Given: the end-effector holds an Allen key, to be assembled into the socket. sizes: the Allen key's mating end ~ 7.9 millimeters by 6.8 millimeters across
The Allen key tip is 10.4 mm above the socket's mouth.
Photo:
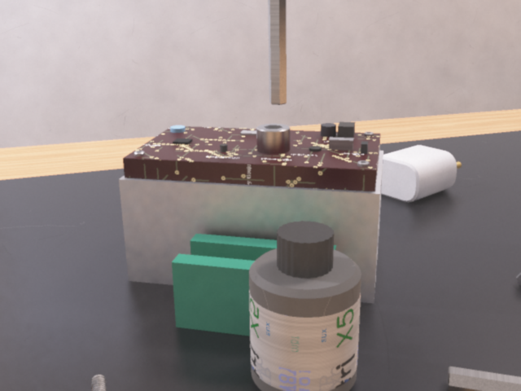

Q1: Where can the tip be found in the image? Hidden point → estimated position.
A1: x=277, y=103
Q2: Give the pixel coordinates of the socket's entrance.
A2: x=273, y=127
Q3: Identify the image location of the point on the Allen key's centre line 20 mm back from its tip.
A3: x=277, y=56
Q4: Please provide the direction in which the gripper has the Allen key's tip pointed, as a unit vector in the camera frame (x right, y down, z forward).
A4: [0.02, 0.95, 0.32]
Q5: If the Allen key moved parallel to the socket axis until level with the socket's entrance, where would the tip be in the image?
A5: x=278, y=126
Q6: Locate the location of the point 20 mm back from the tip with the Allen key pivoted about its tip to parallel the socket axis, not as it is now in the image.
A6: x=277, y=56
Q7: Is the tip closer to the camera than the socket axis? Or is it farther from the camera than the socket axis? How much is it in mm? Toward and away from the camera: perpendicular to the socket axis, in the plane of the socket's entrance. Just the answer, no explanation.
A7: 0.3 mm farther
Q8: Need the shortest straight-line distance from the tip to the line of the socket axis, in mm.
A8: 2.1
